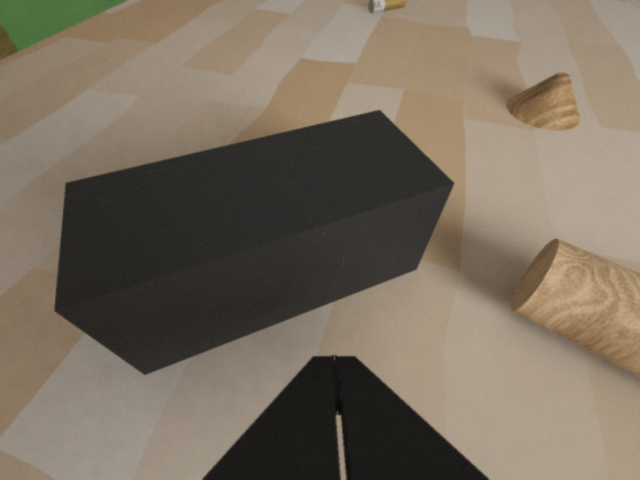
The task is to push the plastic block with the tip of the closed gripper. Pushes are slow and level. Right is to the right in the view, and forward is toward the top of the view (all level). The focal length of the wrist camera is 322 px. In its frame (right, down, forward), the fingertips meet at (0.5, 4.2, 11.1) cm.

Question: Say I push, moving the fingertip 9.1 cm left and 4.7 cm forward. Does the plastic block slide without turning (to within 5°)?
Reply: No.

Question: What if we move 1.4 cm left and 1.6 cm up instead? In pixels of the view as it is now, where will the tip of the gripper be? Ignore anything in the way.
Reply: (289, 343)

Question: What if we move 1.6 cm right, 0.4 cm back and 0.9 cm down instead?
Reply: (378, 380)
